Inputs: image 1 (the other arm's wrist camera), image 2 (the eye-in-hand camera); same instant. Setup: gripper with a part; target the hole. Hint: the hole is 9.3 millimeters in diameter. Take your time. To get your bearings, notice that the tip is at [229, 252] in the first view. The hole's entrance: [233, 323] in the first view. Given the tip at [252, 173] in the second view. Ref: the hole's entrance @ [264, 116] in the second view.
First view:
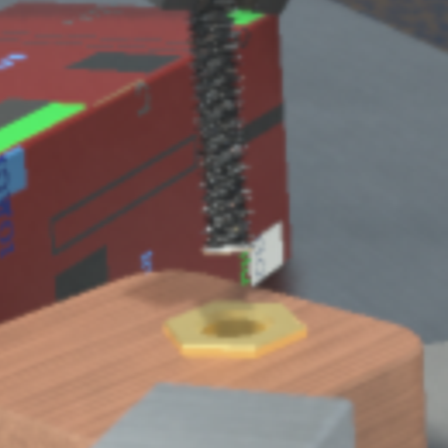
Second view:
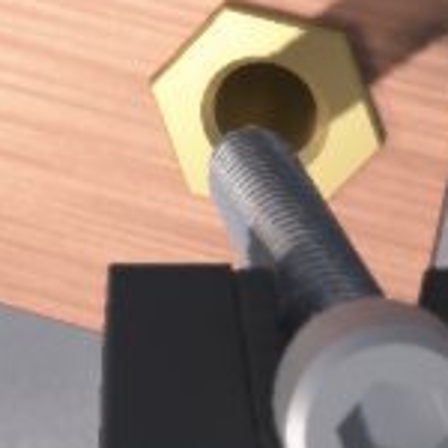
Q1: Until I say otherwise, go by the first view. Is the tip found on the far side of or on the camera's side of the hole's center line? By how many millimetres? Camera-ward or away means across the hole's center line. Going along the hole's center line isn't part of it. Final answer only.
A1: 0.1 mm to the camera's side
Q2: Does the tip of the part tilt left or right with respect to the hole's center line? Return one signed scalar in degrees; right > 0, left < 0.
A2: 1
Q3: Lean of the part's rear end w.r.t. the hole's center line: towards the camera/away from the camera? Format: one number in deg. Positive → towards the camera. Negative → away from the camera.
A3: -17
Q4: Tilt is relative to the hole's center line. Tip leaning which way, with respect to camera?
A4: Toward the camera.
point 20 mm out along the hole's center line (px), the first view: [225, 190]
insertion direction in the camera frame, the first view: [0.07, 0.96, 0.28]
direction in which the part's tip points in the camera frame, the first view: [0.08, 1.00, -0.02]
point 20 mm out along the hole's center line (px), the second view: [243, 225]
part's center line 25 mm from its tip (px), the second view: [306, 273]
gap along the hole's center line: 10.8 mm
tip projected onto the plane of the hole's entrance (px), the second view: [263, 117]
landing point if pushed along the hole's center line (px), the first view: [233, 323]
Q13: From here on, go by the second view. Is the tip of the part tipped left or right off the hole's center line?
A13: left
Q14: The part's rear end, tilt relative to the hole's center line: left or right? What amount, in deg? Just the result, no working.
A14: 12 deg right
